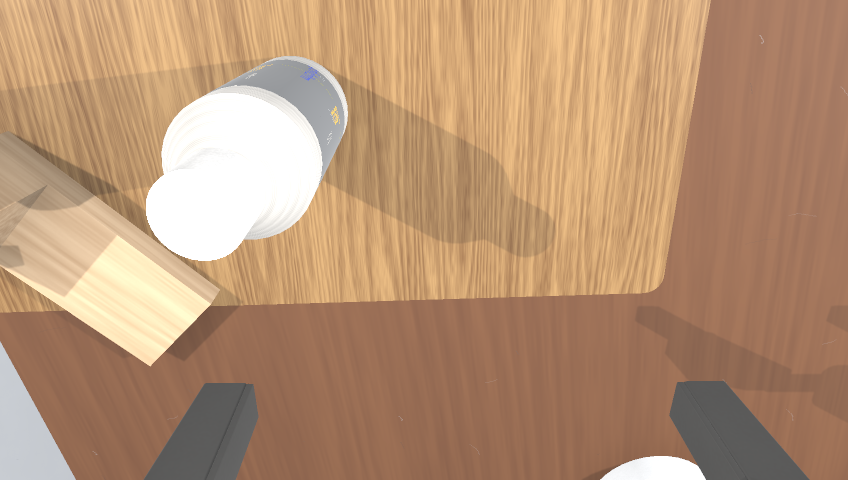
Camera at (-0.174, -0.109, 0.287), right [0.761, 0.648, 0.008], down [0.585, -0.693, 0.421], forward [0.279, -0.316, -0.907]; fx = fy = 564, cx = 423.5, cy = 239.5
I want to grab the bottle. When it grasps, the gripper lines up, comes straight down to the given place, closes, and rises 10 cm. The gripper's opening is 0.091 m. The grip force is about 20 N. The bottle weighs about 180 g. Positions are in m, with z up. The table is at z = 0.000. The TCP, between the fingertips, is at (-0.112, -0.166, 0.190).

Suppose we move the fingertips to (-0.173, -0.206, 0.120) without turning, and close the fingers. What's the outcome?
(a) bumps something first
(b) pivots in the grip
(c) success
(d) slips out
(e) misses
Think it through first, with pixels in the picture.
Open fingertips: (85, 232) and (367, 231)
Their height above the table: 0.120 m
Way in: clear.
The fingers overlap it by 0.020 m from their tips.
They meet a corner or a slope.
That's too steep for friction to hold.
Answer: d

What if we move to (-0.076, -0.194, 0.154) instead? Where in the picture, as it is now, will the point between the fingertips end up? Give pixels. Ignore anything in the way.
(480, 434)

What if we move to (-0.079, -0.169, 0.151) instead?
(529, 374)

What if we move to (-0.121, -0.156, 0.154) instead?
(456, 270)

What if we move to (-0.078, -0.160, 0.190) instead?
(591, 459)
